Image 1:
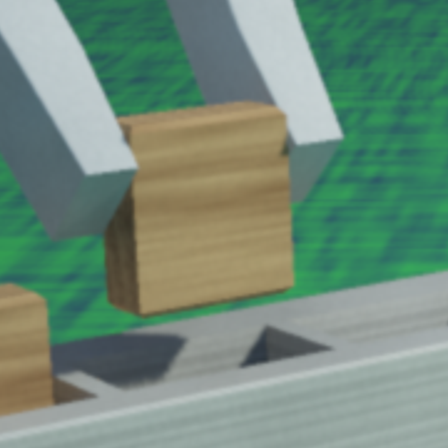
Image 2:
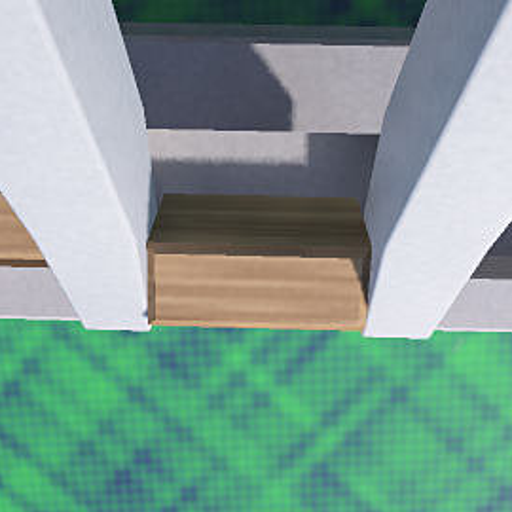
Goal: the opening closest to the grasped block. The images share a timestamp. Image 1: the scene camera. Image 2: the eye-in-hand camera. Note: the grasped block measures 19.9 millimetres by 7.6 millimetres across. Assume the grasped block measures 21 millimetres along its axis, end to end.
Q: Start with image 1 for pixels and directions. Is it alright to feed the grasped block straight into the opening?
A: Yes. It's lined up and straight, so guide it straight in.
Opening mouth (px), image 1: (199, 356)
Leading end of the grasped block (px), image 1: (201, 300)
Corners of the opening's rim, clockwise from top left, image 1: (60, 363), (265, 324), (336, 349), (125, 391)
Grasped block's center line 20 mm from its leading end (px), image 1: (192, 124)
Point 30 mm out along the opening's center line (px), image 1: (186, 94)
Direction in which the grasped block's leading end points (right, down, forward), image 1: [0.03, 0.96, 0.28]
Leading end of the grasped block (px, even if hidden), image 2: (259, 230)
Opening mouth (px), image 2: (260, 204)
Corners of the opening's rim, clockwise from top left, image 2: (134, 128), (392, 134), (380, 276), (137, 270)
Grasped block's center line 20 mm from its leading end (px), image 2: (257, 285)
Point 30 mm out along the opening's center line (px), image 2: (257, 283)
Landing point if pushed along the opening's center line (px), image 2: (259, 215)
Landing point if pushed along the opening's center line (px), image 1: (204, 358)
